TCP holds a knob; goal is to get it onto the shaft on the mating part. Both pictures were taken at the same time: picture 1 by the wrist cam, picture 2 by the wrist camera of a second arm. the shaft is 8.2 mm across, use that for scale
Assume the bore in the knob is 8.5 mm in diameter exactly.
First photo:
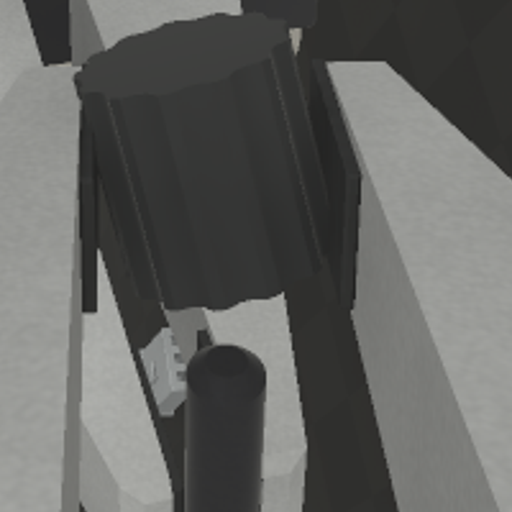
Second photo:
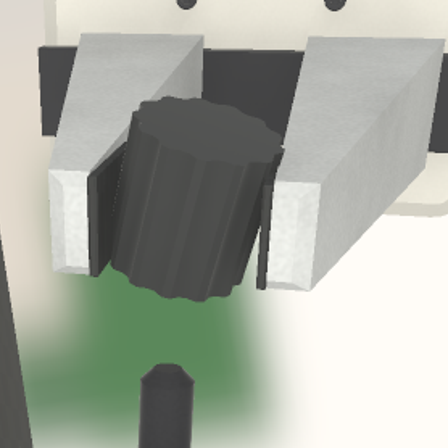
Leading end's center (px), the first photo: [232, 253]
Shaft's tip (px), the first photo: [226, 360]
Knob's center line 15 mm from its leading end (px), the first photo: [194, 107]
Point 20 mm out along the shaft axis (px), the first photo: [231, 207]
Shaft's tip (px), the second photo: [168, 367]
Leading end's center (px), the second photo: [174, 261]
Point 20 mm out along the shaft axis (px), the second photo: [173, 235]
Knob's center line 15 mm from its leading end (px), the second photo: [199, 166]
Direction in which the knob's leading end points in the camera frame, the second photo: [-0.18, 0.76, 0.62]
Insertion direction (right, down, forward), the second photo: [-0.02, 0.94, 0.34]
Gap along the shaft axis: 16 mm
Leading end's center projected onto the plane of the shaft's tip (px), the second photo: [169, 364]
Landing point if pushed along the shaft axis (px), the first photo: [228, 374]

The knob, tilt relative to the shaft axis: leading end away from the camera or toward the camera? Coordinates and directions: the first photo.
Toward

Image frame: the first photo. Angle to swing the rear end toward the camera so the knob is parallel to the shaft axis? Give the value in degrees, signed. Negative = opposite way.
15

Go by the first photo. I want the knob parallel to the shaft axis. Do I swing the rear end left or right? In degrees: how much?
15° right

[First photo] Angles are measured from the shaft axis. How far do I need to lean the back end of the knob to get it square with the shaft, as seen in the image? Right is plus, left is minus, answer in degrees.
15°

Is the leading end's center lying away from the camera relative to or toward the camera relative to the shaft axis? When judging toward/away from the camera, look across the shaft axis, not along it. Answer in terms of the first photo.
Toward

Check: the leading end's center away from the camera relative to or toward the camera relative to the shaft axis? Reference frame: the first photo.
Toward
